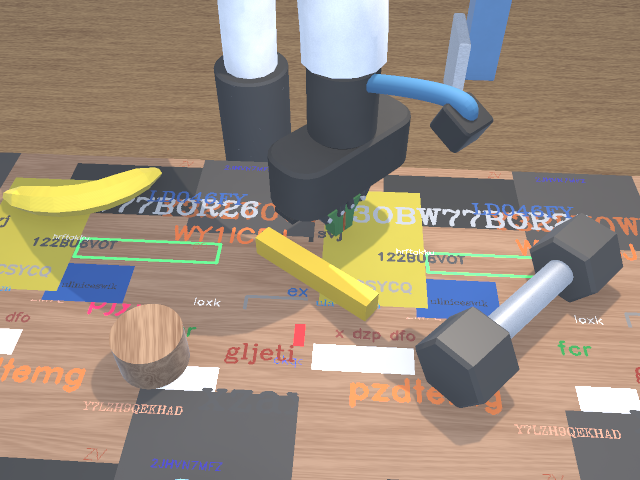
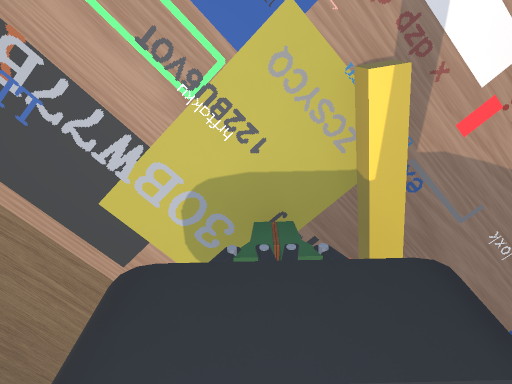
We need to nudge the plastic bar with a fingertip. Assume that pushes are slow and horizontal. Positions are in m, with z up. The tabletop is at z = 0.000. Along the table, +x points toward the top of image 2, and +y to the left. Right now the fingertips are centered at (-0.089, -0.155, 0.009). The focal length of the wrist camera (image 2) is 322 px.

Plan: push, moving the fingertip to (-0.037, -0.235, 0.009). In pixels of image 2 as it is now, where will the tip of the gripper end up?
(436, 141)

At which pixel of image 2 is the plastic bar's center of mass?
(379, 188)

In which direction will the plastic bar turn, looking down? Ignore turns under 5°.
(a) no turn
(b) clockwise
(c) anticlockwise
b

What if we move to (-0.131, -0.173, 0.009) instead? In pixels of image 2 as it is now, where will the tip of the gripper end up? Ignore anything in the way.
(300, 289)
